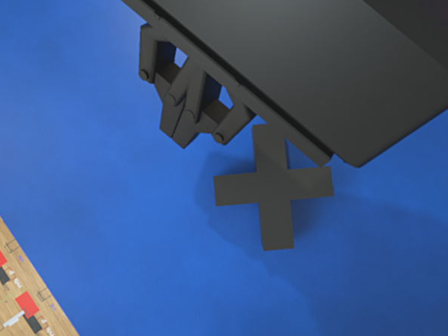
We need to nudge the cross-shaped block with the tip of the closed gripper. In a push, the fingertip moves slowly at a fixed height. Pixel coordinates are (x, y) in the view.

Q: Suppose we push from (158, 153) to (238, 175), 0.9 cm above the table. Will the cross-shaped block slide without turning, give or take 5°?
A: No.
